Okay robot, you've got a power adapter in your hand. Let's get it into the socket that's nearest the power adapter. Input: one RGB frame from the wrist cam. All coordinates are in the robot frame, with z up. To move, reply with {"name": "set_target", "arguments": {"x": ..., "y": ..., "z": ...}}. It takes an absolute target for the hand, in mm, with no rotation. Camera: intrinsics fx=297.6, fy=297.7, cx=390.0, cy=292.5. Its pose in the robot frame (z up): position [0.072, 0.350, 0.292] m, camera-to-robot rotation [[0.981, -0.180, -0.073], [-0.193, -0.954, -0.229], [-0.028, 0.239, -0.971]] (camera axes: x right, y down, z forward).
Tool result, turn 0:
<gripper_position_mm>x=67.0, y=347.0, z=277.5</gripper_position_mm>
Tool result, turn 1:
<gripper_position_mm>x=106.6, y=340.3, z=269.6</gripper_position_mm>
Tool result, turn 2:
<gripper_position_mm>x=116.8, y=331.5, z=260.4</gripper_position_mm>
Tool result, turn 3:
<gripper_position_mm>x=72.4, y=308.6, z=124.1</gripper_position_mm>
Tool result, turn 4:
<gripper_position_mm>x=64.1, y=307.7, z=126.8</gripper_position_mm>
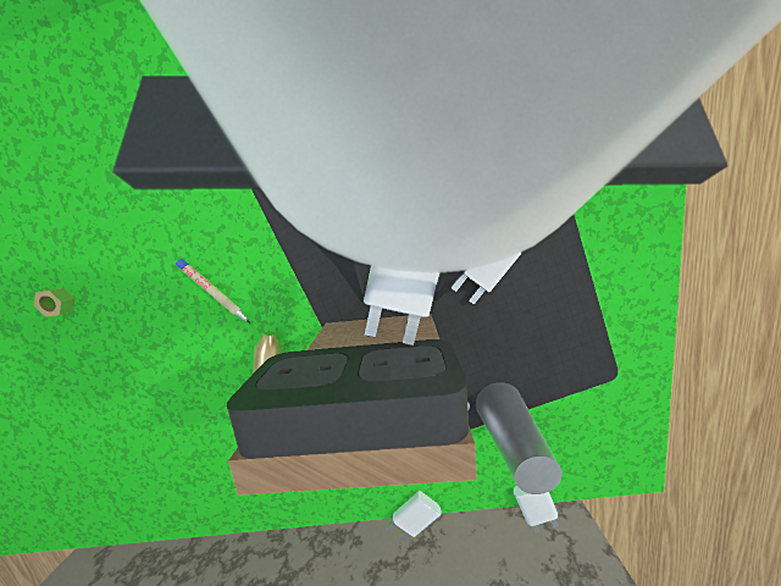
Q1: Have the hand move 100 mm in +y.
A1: {"name": "set_target", "arguments": {"x": 64.1, "y": 407.7, "z": 126.8}}
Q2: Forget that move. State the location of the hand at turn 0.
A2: x=67.0, y=347.0, z=277.5
